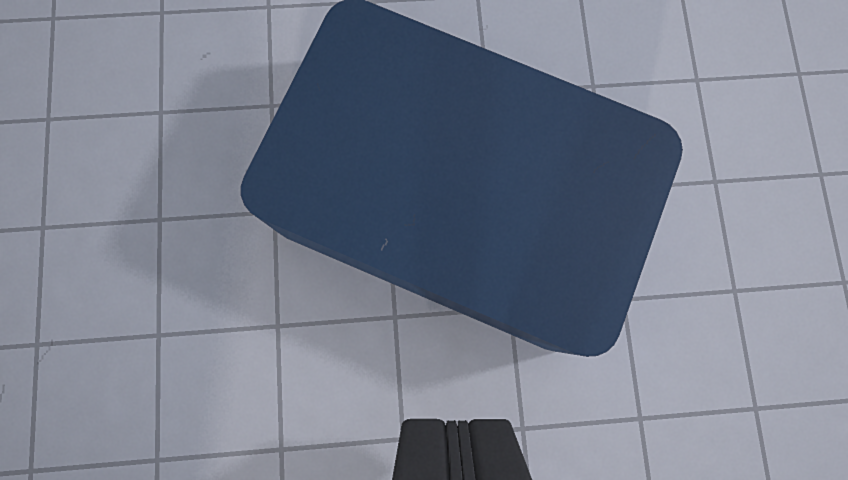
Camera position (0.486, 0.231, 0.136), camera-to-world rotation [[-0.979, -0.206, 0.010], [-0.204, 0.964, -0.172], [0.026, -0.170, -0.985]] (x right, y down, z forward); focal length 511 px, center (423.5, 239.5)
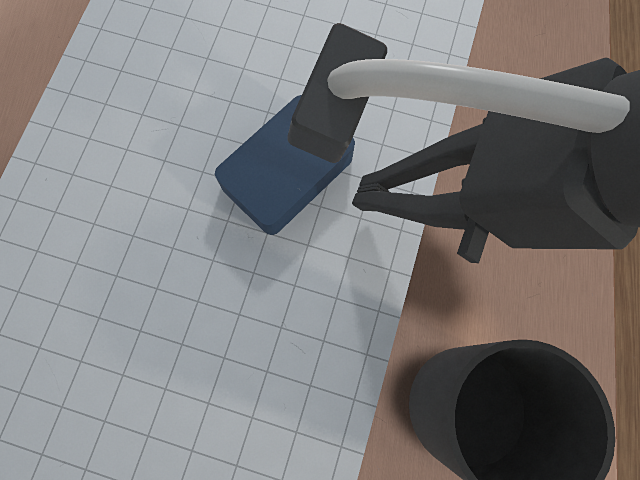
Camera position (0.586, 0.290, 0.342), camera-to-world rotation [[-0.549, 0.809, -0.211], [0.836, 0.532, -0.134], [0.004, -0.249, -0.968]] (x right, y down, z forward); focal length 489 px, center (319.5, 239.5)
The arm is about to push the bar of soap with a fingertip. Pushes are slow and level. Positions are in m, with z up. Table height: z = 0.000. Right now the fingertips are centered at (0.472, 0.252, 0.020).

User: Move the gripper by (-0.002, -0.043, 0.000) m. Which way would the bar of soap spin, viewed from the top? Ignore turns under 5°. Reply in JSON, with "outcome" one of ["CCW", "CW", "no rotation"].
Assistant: {"outcome": "CCW"}

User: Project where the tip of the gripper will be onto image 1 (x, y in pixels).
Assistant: (502, 247)

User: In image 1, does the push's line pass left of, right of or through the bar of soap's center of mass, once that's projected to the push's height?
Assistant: Right of it

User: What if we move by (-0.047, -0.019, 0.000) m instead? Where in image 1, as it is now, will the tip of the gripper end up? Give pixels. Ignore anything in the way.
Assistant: (681, 393)

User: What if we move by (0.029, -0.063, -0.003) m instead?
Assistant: (389, 144)
